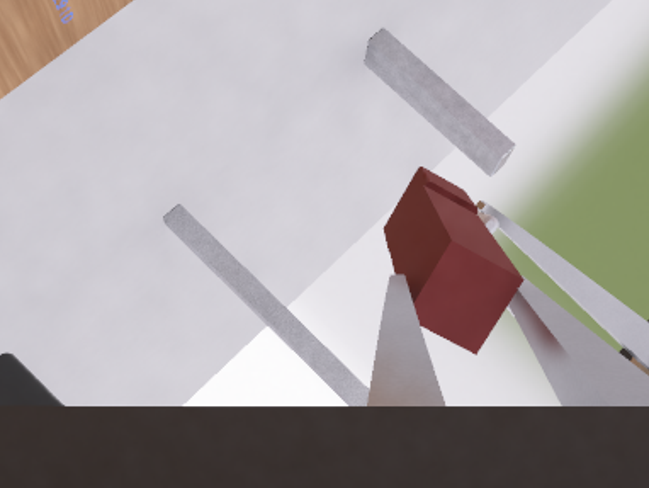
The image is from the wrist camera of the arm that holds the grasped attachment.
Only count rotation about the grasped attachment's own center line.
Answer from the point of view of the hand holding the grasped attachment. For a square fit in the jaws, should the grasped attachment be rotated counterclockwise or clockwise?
counterclockwise

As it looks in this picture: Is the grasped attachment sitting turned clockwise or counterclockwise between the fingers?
clockwise

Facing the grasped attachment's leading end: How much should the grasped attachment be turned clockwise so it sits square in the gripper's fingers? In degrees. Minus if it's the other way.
28
